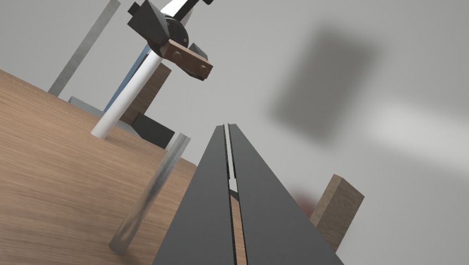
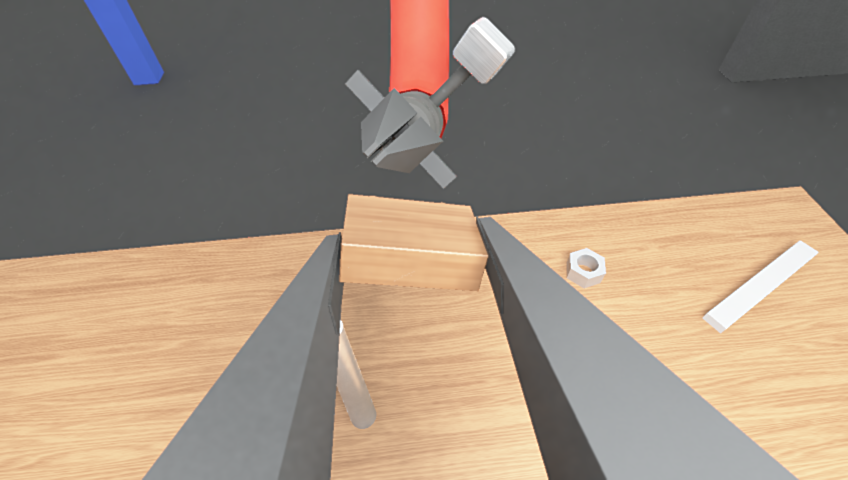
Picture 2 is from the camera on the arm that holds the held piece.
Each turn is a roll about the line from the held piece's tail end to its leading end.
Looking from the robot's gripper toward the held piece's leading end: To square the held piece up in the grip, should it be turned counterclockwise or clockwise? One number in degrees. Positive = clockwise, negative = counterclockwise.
-14
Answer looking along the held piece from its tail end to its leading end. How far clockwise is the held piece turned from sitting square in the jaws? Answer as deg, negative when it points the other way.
+14
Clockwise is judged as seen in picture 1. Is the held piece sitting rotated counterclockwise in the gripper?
Yes
